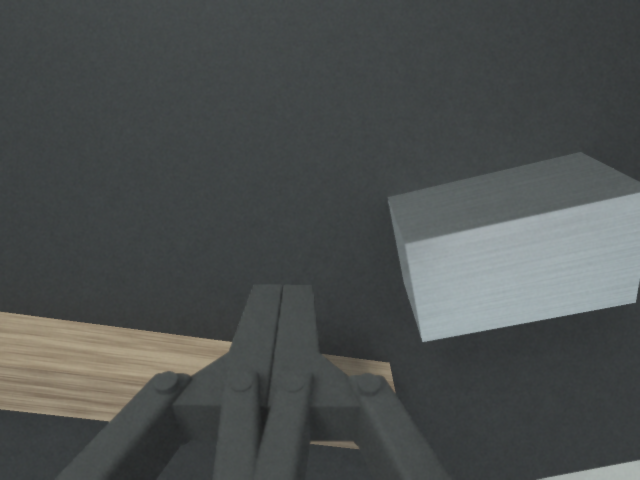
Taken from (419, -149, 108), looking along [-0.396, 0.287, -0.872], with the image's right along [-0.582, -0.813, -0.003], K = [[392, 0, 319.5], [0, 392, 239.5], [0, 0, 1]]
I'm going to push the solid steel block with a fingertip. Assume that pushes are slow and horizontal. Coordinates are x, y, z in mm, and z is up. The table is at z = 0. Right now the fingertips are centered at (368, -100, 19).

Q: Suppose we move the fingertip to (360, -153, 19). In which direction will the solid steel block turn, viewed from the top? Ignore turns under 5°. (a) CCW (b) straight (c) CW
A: c

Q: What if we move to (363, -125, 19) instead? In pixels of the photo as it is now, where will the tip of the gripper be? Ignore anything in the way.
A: (369, 271)

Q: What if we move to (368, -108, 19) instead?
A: (307, 286)

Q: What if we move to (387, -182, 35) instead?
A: (585, 68)
